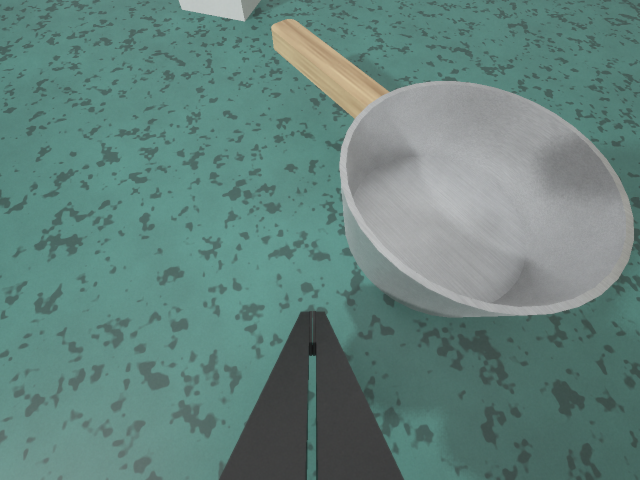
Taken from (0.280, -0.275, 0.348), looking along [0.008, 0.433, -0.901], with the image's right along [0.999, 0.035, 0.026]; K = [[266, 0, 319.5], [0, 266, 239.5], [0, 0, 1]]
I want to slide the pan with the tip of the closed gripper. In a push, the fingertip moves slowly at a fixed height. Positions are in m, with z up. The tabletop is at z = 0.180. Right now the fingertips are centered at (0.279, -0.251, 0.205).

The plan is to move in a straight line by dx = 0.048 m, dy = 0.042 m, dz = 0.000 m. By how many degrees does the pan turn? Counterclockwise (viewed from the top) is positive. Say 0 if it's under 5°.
0

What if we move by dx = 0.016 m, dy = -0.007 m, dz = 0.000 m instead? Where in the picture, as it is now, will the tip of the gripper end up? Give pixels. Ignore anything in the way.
(343, 332)

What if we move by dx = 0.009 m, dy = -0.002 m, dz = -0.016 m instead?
(328, 326)

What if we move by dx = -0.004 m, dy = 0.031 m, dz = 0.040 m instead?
(307, 227)
